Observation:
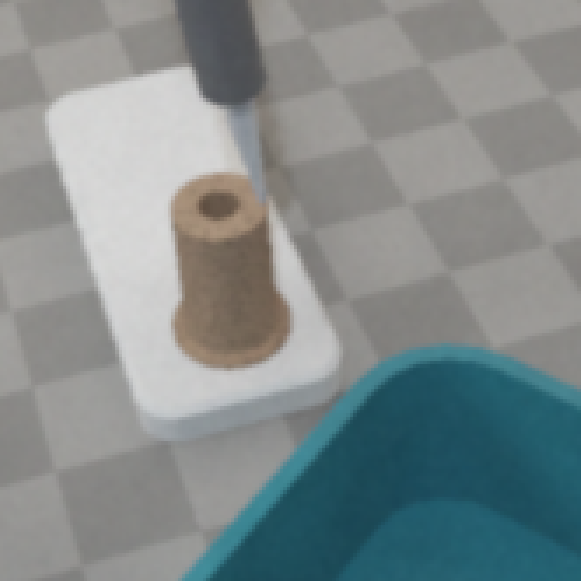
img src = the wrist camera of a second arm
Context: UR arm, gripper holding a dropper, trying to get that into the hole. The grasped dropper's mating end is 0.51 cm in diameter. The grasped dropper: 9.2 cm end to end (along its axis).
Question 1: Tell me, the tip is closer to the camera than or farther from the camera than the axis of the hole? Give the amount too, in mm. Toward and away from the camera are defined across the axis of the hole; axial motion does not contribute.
1.7 mm closer
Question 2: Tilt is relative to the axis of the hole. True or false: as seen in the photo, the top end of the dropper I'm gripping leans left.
True
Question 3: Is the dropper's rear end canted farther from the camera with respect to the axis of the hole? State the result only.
no
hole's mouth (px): (218, 204)
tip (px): (262, 201)
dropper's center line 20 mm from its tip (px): (236, 98)
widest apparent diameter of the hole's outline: 44 px
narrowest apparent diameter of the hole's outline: 30 px
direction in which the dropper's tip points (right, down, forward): [0.21, 0.67, 0.71]
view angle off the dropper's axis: 42 degrees
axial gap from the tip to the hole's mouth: 1.4 mm
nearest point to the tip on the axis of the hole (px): (218, 197)
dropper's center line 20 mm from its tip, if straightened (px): (252, 86)
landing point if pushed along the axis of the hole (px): (263, 209)
